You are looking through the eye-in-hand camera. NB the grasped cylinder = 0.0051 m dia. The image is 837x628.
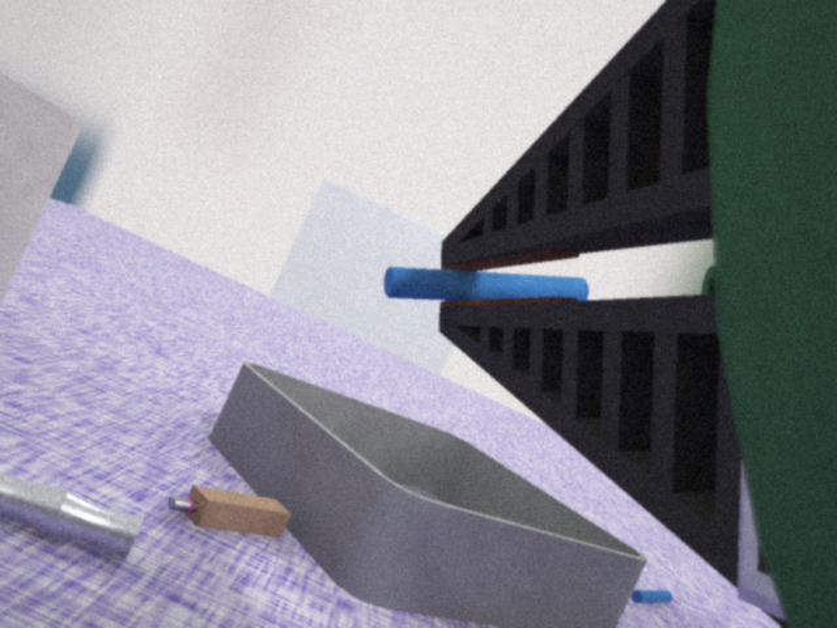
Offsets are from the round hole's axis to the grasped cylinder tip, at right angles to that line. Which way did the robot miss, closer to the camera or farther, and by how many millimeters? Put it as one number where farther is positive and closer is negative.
+2.6 mm
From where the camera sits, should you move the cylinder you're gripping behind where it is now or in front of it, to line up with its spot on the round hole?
In front
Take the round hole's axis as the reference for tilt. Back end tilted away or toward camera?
toward
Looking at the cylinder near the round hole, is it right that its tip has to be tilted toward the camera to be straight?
Yes
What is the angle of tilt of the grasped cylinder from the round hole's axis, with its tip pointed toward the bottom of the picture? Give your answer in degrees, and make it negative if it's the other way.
0.5
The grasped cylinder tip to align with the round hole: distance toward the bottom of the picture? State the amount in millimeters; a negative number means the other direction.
-0.2
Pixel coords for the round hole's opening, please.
(712, 295)
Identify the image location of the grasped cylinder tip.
(582, 291)
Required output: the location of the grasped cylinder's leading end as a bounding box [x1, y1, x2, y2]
[574, 277, 590, 306]
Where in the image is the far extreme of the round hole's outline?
(705, 295)
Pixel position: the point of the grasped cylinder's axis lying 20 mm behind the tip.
(476, 286)
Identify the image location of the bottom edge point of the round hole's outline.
(711, 314)
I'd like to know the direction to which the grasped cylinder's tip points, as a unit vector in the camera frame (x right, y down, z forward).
[0.94, 0.03, 0.34]
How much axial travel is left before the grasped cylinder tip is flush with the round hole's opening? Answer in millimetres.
21.9 mm
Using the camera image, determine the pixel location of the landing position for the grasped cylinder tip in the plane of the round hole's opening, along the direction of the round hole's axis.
(706, 296)
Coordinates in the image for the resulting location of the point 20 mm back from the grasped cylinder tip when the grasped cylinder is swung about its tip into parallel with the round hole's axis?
(467, 287)
